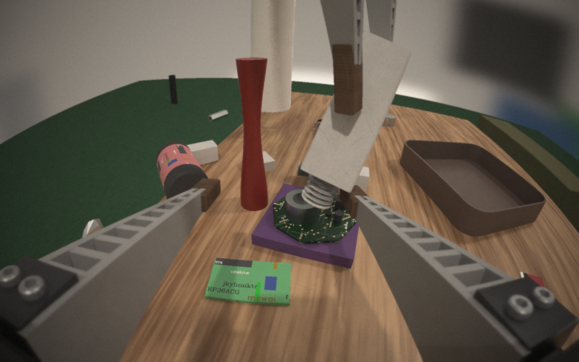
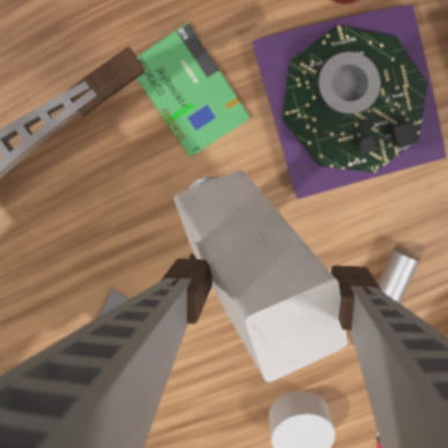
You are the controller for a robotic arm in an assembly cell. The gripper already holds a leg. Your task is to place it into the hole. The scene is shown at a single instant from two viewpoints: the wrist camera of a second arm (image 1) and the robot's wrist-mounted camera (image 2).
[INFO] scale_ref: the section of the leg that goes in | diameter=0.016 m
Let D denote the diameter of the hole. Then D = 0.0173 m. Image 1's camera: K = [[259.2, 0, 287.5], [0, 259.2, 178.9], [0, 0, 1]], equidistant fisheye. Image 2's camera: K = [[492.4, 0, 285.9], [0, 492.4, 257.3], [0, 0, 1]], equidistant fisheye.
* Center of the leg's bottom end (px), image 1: (315,200)
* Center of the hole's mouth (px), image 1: (302,198)
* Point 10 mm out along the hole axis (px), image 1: (303,188)
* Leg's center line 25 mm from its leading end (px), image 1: (337,155)
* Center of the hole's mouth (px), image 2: (350,82)
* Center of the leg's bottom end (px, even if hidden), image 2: (206,195)
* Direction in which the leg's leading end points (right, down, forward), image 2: [-0.40, -0.49, 0.78]
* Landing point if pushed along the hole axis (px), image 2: (213,170)
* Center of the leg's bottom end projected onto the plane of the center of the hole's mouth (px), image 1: (306,268)

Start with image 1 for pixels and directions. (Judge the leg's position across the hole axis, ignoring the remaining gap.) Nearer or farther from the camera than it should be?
nearer

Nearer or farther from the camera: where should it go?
farther

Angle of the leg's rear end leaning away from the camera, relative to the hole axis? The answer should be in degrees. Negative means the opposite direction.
+11

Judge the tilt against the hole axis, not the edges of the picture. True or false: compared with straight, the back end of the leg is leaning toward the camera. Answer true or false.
false

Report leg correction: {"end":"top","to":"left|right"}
{"end":"top","to":"left"}

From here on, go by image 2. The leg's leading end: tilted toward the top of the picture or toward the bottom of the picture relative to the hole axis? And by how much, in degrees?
11 degrees up

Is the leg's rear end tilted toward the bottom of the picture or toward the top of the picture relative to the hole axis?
Down
